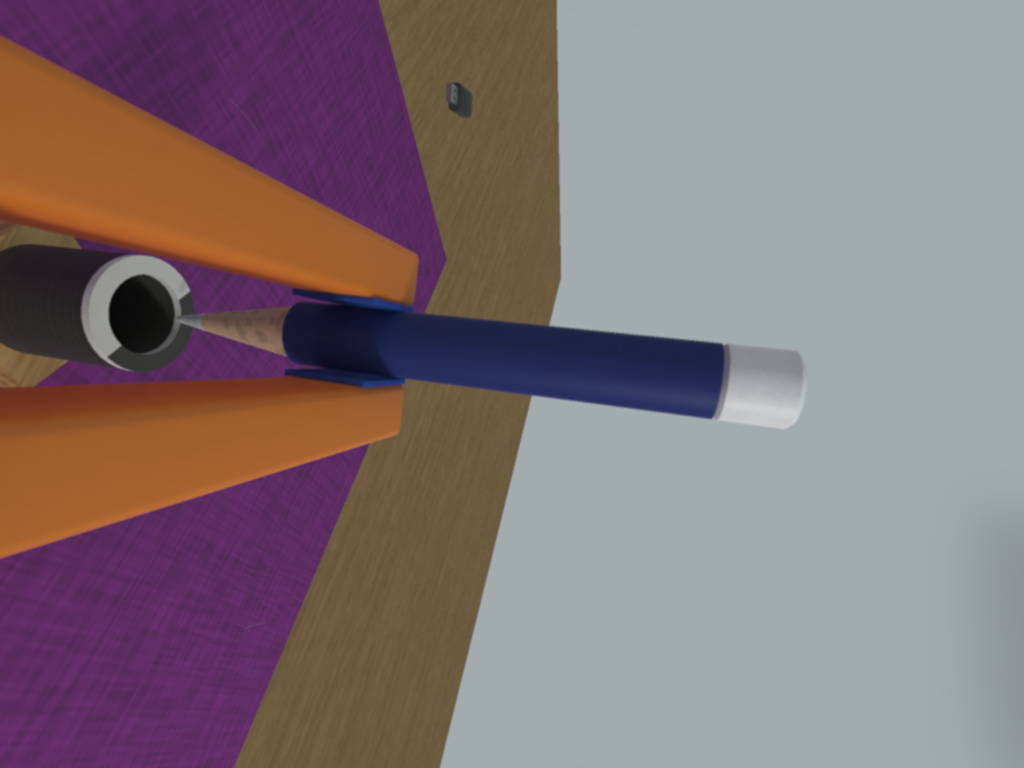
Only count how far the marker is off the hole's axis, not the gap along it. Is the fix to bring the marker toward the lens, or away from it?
Toward the lens, 5 mm.
